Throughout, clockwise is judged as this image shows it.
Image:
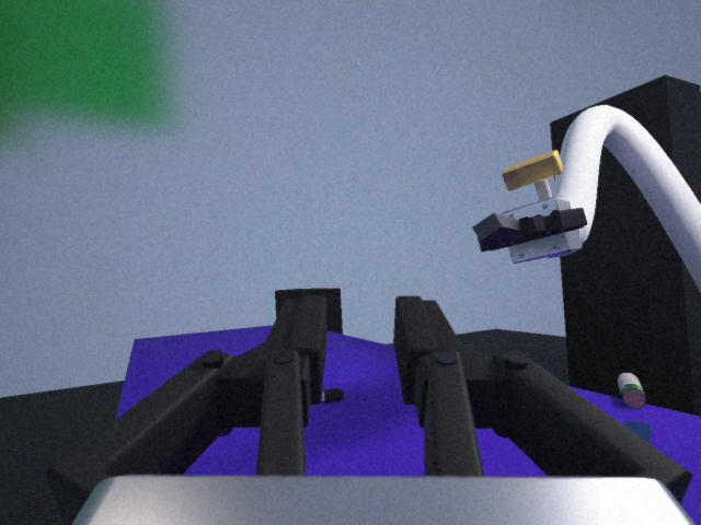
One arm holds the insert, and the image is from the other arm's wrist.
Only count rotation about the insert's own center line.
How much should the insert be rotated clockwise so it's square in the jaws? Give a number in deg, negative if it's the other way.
18
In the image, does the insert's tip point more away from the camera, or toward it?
Toward
